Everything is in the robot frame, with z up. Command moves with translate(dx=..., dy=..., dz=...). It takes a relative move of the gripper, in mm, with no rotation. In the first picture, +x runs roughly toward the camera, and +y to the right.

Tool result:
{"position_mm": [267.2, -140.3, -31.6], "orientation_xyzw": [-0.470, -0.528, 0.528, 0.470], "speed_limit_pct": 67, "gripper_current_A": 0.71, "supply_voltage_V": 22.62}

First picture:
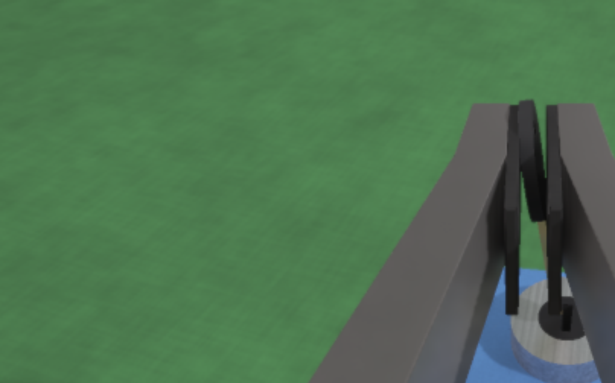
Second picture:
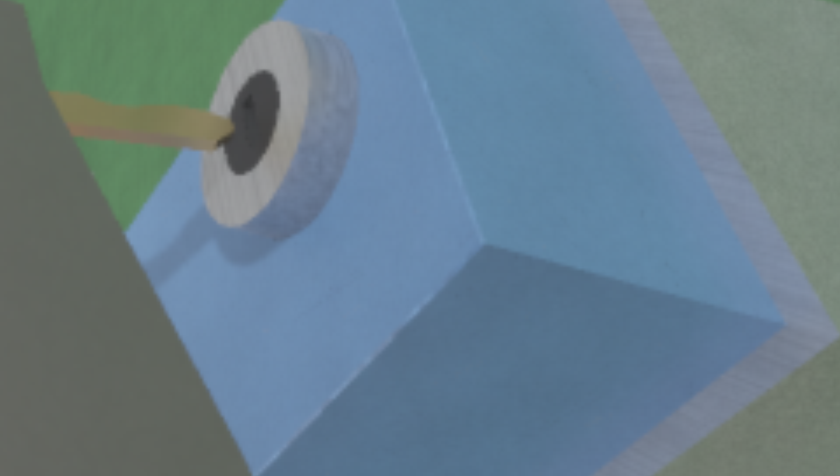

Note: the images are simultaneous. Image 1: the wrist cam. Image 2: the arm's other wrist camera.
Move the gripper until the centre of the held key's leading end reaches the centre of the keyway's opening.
translate(dx=-0.1, dy=1.9, dz=-1.9)
